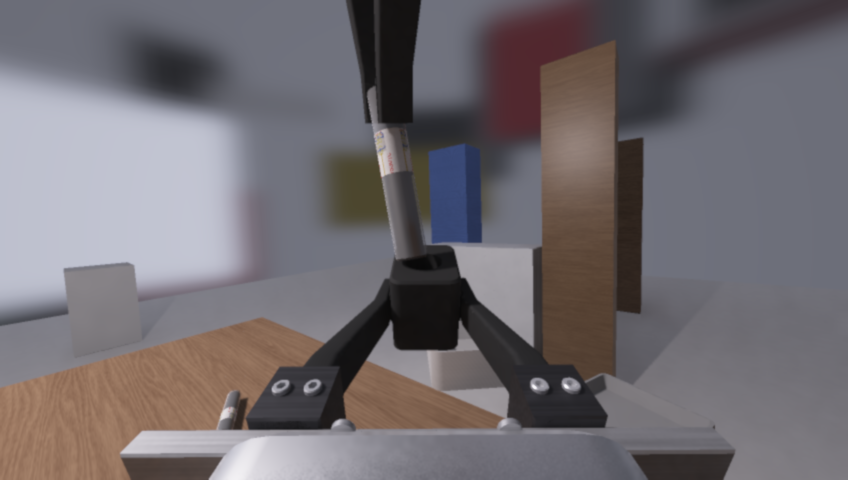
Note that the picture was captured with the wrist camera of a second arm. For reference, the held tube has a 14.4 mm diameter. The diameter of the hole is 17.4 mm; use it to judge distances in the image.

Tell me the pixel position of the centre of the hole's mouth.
[423, 261]
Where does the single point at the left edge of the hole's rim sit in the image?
[404, 261]
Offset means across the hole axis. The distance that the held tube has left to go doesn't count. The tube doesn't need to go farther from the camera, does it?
Yes, it does.
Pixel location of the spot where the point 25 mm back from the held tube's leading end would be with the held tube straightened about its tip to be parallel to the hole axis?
[410, 204]
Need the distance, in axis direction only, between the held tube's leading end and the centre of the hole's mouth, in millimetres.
2.8
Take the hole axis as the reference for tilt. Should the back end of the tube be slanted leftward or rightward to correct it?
It should be slanted rightward.
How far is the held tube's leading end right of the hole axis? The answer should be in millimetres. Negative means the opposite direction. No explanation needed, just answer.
-5.2
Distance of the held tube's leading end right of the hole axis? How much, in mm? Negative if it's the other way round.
-5.2
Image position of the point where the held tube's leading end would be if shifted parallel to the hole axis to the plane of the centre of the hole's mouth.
[412, 263]
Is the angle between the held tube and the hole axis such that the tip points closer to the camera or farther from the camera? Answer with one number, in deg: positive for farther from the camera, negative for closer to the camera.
-22
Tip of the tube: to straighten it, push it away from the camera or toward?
Away
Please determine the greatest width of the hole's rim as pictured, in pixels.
38
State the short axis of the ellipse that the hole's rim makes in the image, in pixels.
17
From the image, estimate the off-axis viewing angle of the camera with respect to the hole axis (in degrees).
63
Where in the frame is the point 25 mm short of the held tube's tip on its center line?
[402, 203]
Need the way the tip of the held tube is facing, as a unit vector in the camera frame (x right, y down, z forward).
[0.17, 0.99, 0.00]
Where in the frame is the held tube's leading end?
[412, 258]
